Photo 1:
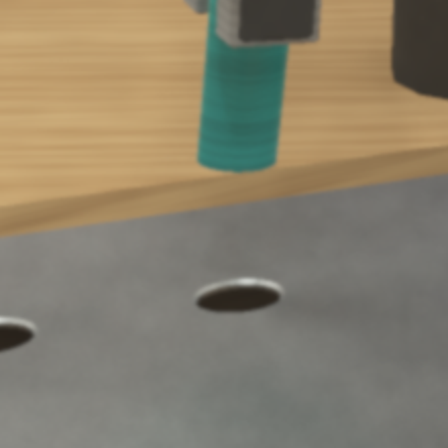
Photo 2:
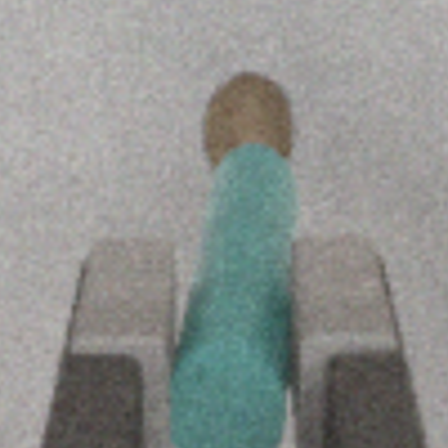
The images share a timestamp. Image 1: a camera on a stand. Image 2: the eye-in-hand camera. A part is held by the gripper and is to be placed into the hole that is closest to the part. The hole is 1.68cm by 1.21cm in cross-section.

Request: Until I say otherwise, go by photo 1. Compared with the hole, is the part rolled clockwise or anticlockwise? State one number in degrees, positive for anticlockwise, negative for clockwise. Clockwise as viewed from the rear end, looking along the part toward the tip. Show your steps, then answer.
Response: Across its tip, its midline runs from [197, 162] to [275, 157]
Matched to the hole, that would run from [197, 162] to [275, 157]
So it's rolled about 0°
Answer: 0
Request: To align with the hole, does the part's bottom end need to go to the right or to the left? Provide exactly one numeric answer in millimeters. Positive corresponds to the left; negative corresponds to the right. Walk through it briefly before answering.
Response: Tip at [236, 159], hole at [238, 295]
Gap along the axis ≈ 28.0 mm
Pushed straight in, it lands at [238, 295]
Its miss has a component of 0.3 px to the left
Scale that way ≈ 5.23 px/mm
Offset = 0.3 / 5.23 = 0.1 mm
Answer: -0.1
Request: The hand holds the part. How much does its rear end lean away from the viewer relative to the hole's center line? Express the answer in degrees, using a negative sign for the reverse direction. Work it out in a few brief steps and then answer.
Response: If it were straight, the part would be seen about 67° from end-on
It's seen about 65° from end-on
Its rear end leans 67 - 65 = 2° toward the viewer, so its tip points away from the viewer
Answer: -2
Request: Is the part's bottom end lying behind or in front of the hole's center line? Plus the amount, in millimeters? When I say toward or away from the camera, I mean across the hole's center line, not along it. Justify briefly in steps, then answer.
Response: Photo 1: tip at [236, 159], hole at [238, 295]
Photo 2: tip at [254, 203], hole at [249, 135]
Let g be the gap along the axis, d the offset away from photo 1's camera, and s the offset to the right in photo 1
s ≈ -0.1 mm
In photo 1 it looks 24.9 mm out along the axis: 0.89 g + 0.46 d = 24.9
In photo 2 it looks 0.1 mm across the axis (right is positive): 0.94 d - 0.35 s = 0.1
Solving: g = 27.9 mm, d = 0.1 mm
Answer: 0.1 mm behind
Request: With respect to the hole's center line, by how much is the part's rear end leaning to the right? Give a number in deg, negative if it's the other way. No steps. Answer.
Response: 5
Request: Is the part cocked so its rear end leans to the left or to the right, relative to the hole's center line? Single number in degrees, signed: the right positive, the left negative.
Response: 5
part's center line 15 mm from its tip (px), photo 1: [244, 83]
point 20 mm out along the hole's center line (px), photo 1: [237, 200]
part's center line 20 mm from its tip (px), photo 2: [244, 281]
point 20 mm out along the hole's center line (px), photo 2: [252, 182]
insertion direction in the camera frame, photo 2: [0.02, -0.26, 0.97]
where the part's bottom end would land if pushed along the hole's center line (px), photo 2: [250, 135]
